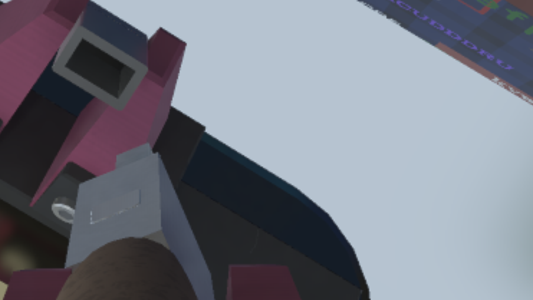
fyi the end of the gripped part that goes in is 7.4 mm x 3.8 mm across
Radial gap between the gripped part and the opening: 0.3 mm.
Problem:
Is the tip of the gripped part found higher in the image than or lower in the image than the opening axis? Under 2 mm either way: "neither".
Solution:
Lower
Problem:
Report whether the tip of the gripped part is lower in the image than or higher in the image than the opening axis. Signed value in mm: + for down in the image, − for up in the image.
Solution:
+7.7
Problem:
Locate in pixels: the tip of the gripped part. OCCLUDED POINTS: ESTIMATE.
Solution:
[145, 178]
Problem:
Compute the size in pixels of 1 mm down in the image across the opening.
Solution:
7.7
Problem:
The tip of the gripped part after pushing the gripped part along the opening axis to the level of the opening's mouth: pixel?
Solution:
[145, 127]
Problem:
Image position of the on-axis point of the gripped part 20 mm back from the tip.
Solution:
[145, 237]
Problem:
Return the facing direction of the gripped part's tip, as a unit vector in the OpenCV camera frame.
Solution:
[-0.04, -0.21, 0.98]
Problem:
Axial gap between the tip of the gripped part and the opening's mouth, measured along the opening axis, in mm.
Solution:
Unclear when looking along the axis: about 20 to 37 mm. A side view would settle it.
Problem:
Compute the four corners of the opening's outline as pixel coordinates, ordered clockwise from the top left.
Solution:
[82, 38], [136, 71], [118, 99], [64, 66]
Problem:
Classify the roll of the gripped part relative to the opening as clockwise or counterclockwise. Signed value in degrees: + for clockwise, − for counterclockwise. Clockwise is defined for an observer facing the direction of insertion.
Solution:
+35
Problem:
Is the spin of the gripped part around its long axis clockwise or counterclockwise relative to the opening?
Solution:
Clockwise
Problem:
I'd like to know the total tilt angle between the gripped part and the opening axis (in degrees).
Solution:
0
